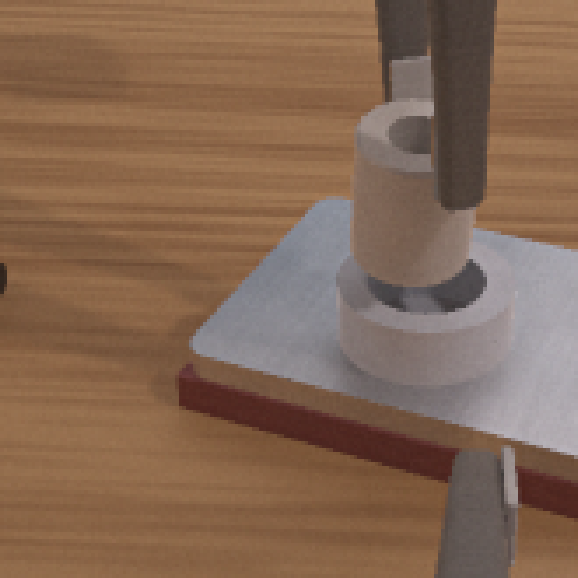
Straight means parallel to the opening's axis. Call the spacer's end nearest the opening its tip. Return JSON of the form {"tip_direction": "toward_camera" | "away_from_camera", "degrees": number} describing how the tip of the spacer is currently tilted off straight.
{"tip_direction": "away_from_camera", "degrees": 9}
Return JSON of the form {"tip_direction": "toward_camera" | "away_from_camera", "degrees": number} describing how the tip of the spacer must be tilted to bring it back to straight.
{"tip_direction": "toward_camera", "degrees": 9}
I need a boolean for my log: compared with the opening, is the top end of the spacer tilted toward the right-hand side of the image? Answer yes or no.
yes
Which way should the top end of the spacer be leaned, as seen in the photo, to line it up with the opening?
Left
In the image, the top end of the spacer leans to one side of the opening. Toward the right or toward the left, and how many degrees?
Toward the right, 3°
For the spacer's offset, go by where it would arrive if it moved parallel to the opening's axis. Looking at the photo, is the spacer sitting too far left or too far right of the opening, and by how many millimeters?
Too far left, 3 mm
